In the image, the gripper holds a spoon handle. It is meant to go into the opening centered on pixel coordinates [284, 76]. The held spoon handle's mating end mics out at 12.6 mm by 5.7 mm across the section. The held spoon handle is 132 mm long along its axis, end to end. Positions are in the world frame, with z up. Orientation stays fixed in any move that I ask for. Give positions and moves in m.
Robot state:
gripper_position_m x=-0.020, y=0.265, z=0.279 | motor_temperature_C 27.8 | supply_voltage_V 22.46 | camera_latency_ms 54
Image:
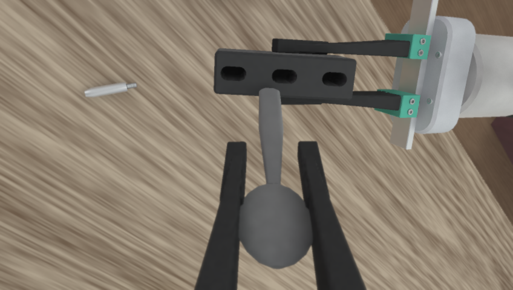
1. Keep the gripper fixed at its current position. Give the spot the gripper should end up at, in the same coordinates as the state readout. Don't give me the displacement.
x=-0.020, y=0.265, z=0.279
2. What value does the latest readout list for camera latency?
54 ms
